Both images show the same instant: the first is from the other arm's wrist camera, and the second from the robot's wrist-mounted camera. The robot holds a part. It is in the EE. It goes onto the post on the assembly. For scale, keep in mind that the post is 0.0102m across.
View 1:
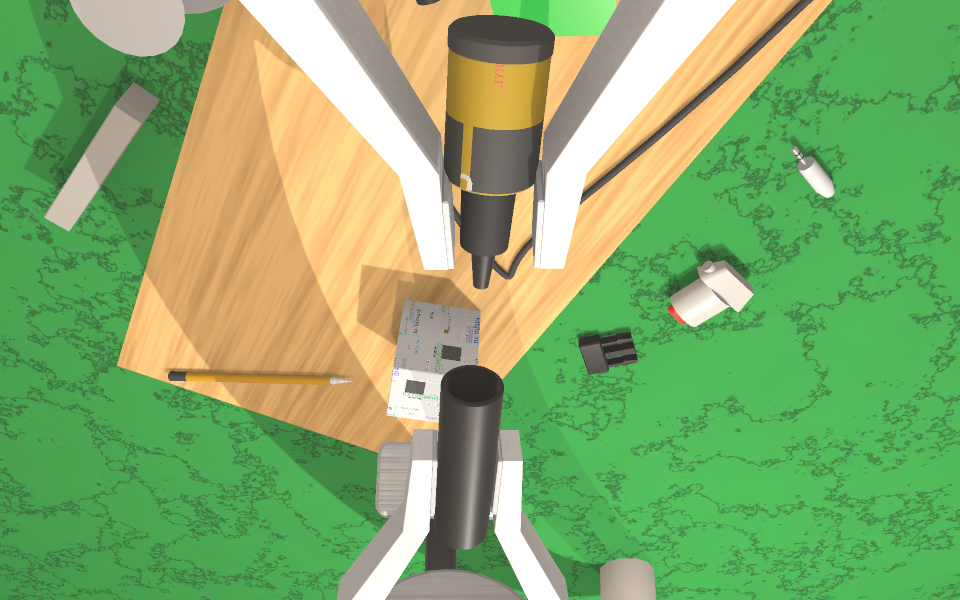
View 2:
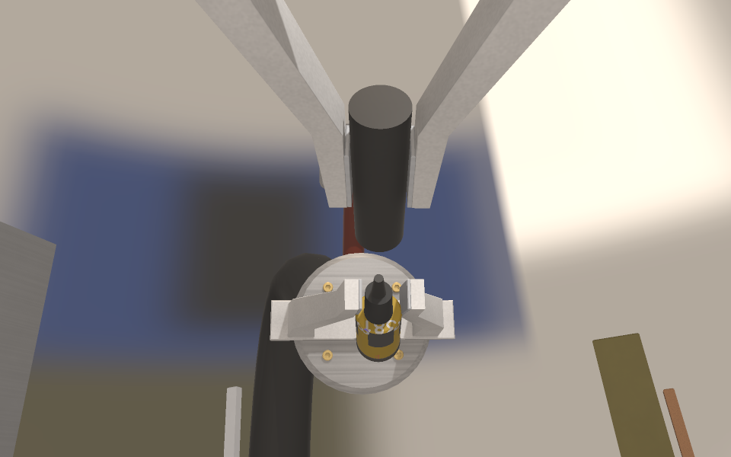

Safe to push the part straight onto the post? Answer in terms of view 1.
Yes. It's lined up and straight, so push it straight on.
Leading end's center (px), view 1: x=472, y=384
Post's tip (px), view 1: x=480, y=285
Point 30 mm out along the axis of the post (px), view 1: x=471, y=399
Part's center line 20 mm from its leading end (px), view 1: x=467, y=450
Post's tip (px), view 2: x=378, y=278
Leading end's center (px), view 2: x=379, y=232
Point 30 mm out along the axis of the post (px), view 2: x=379, y=223
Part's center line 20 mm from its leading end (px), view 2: x=379, y=187
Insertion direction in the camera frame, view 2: [0.01, 0.58, 0.81]
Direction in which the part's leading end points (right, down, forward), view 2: [0.01, 0.58, 0.81]
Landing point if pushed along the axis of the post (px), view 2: x=378, y=278
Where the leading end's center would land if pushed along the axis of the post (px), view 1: x=480, y=285
